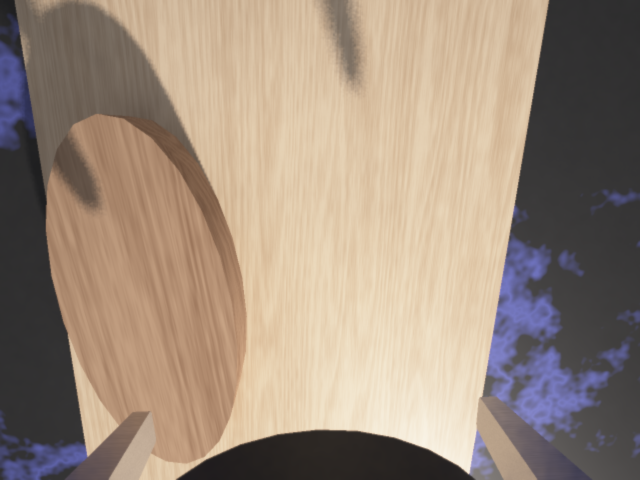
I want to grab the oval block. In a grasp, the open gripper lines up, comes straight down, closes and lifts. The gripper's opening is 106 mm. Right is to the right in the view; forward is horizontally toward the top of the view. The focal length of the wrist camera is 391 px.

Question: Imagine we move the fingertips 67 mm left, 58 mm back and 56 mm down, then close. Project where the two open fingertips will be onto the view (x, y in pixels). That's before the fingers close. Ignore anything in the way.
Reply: (73, 443) and (286, 433)

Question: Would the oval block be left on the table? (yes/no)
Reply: yes

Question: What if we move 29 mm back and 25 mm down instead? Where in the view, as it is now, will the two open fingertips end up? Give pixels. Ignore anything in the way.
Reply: (185, 439) and (444, 428)

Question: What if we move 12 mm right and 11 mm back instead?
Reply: (194, 452) and (508, 438)

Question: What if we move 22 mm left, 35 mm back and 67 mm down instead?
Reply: (167, 388) and (374, 379)

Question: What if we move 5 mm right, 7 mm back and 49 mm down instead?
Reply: (209, 357) and (442, 348)

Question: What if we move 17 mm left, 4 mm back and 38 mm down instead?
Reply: (146, 368) and (398, 358)

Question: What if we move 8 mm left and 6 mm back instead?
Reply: (131, 441) and (451, 427)

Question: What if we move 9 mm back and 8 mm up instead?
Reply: (147, 466) and (484, 451)
